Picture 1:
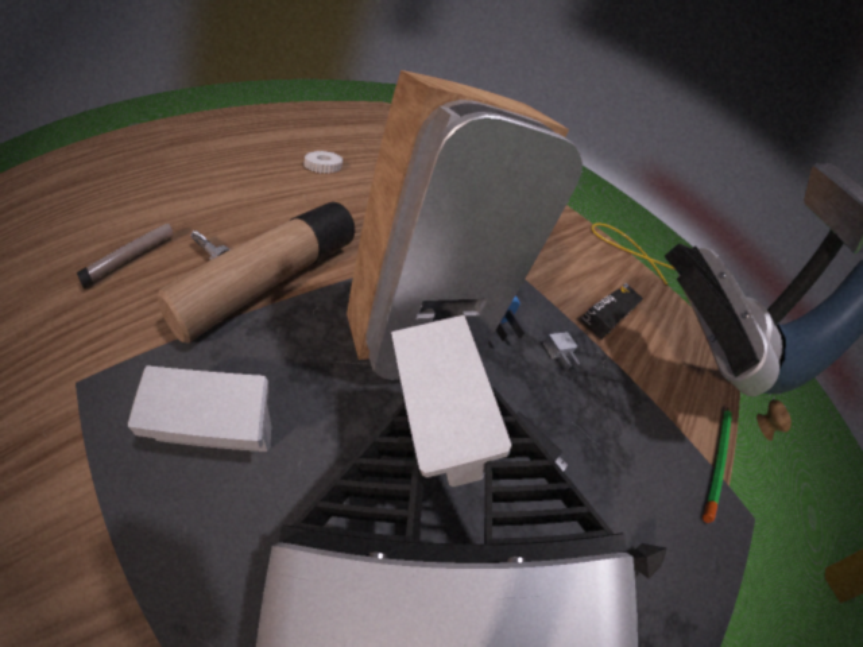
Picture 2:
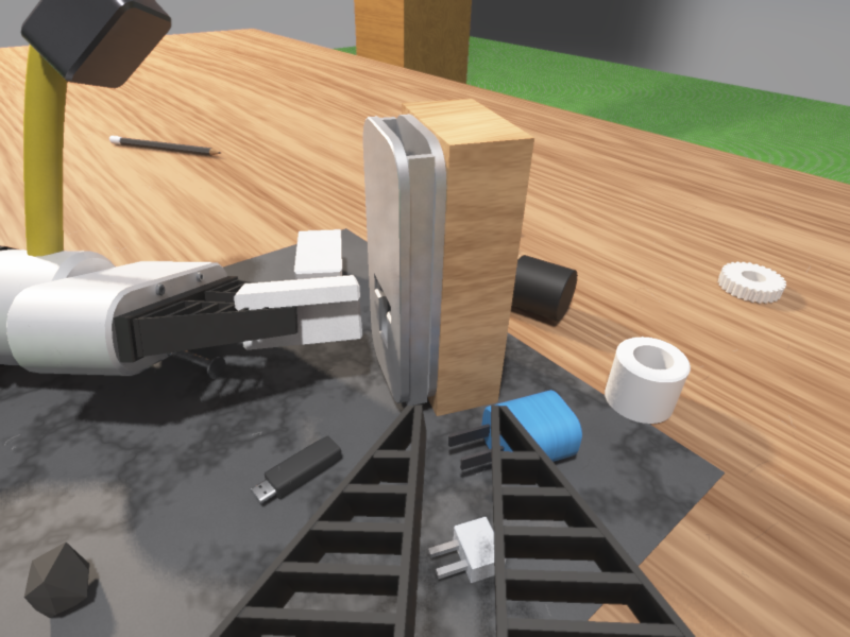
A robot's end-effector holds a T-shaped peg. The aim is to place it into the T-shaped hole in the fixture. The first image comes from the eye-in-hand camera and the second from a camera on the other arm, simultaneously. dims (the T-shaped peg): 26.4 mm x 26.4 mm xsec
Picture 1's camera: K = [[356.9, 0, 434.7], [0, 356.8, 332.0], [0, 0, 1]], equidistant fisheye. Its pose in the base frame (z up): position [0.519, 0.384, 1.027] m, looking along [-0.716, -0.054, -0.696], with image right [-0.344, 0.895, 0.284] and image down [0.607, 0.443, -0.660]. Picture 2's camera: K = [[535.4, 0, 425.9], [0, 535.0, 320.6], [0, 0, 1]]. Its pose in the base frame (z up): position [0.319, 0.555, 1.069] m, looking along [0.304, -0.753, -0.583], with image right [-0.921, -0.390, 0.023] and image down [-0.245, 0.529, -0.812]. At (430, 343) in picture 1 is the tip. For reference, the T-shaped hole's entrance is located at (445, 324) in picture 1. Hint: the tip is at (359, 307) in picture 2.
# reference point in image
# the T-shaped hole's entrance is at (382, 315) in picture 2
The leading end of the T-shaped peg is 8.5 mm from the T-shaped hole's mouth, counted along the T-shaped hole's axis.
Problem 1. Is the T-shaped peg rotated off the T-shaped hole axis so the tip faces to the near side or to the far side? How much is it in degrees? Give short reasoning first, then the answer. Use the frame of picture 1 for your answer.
Tip at (430, 343)
50 mm back along its center line: (465, 466)
If it were straight, that would be at (482, 462)
The difference has a component of 2.4 px to the near side
At about 0.72 px/mm, that's 2.4 / 0.72 = 3.3 mm
Its back end leans asin(3.3 / 50) = 4° that way, so its tip points to the far side
Final answer: far side, 4 degrees
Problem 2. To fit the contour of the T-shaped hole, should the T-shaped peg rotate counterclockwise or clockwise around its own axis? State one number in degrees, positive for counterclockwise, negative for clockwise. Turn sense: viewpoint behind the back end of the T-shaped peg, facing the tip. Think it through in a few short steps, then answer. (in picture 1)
Across its tip, its midline runs from (400, 350) to (461, 336)
Matched to the T-shaped hole, that would run from (400, 343) to (459, 343)
So it's rolled about 22° counterclockwise
Final answer: -22
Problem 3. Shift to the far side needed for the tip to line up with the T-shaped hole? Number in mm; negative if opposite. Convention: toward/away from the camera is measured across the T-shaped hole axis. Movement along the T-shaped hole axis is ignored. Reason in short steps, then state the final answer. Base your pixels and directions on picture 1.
Picture 1: tip at (430, 343), T-shaped hole at (445, 324)
Picture 2: tip at (359, 307), T-shaped hole at (382, 315)
Let g be the gap along the axis, d the offset away from picture 1's camera, and s the offset to the right in picture 1
s ≈ -8.3 mm
In picture 1 it looks 4.0 mm out along the axis: 0.82 g + 0.58 d + 0.02 s = 4.0
In picture 2 it looks -5.4 mm across the axis (down is positive): 1.0 d + 0.06 s = -5.4
Solving: g = 8.5 mm, d = -4.9 mm
Final answer: 4.9
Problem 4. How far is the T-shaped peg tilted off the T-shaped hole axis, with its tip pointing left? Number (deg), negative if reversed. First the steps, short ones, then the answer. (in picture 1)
Tip at (430, 343)
50 mm back along its center line: (465, 466)
If it were straight, that would be at (482, 462)
The difference has a component of 16.8 px left
At about 3.17 px/mm, that's 16.8 / 3.17 = 5.3 mm
Its back end leans asin(5.3 / 50) = 6° that way, so its tip points right
Final answer: -6
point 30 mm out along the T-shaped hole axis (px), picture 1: (474, 385)
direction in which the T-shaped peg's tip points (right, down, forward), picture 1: [-0.22, -0.75, 0.62]
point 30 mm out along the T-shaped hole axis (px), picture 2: (316, 326)
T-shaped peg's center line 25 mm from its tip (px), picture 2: (304, 312)
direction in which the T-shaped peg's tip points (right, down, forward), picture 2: [0.98, -0.10, 0.17]
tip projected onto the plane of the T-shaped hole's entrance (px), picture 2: (377, 304)
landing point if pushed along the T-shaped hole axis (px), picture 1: (423, 326)
